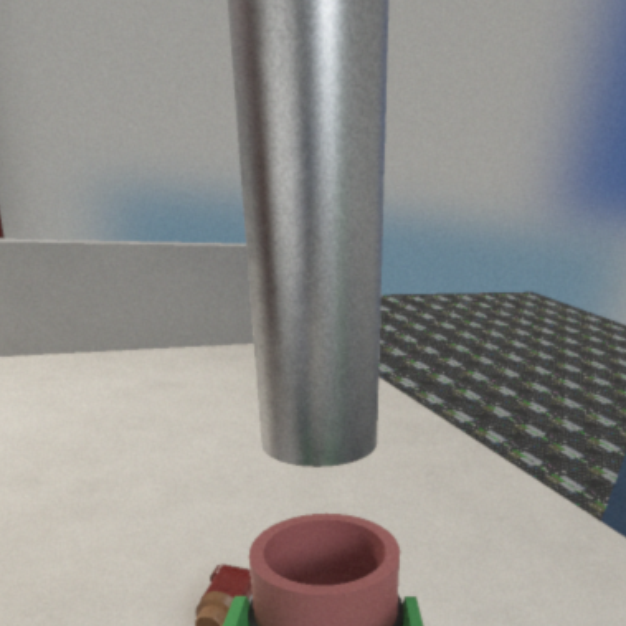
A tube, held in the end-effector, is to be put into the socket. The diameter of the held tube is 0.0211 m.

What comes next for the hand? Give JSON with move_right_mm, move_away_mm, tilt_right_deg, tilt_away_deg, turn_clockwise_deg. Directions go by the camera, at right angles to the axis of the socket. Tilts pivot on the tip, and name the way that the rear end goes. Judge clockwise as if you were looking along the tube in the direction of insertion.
{"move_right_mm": 0.5, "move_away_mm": 1.9, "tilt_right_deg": 0, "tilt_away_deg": 0, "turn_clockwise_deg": 0}
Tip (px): x=319, y=442
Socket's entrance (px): x=324, y=550
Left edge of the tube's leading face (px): x=261, y=443
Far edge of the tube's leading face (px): x=319, y=420
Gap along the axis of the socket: 25 mm
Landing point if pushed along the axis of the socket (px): x=322, y=555
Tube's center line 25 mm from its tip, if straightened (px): x=315, y=298
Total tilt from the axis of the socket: 0°
